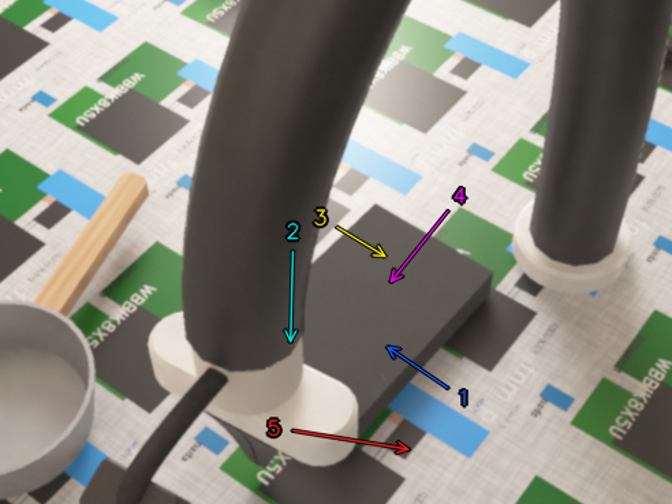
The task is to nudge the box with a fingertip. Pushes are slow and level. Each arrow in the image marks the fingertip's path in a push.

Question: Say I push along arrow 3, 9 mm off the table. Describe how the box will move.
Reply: It slides, and turns clockwise by about 20° (seen from above).
